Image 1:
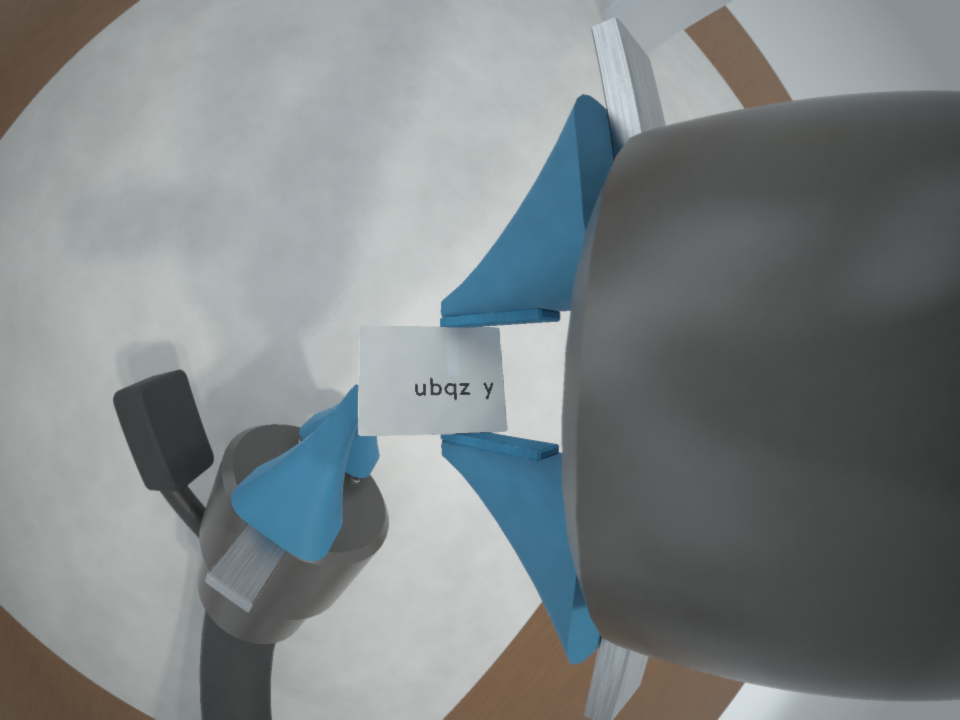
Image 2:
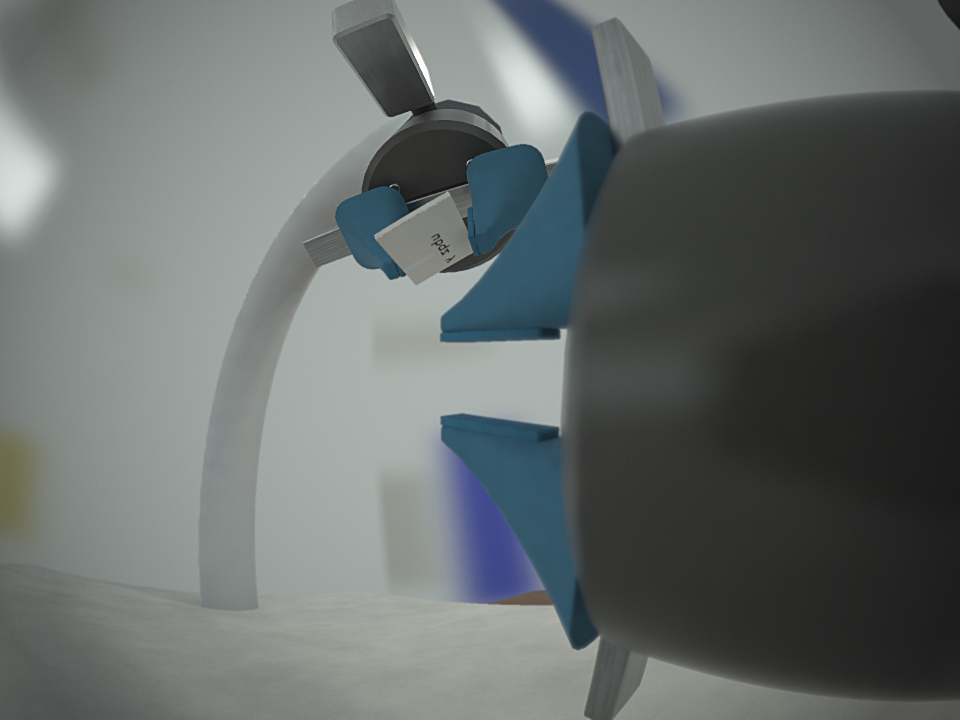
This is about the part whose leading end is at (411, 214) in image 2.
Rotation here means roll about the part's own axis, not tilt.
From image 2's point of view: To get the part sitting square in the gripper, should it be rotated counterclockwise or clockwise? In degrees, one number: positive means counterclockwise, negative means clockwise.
-17
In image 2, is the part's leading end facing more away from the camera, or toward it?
Toward
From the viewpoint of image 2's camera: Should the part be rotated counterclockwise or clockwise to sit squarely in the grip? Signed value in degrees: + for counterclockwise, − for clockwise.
-17
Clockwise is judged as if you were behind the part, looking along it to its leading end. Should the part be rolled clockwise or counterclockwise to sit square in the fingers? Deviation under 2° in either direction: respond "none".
Counterclockwise
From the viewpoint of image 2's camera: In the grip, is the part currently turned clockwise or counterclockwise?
Counterclockwise
